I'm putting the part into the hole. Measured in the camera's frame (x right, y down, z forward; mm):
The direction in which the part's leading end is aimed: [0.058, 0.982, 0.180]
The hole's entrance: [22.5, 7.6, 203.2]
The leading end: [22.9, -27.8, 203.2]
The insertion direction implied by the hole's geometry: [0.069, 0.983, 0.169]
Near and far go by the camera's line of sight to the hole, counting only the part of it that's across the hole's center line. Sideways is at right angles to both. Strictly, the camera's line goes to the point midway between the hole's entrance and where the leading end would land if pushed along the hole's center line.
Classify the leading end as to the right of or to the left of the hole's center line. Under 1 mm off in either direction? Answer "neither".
Right

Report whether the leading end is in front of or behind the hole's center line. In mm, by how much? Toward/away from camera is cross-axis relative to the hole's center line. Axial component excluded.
6.2 mm behind

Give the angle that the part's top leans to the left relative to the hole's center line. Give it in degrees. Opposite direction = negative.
-1
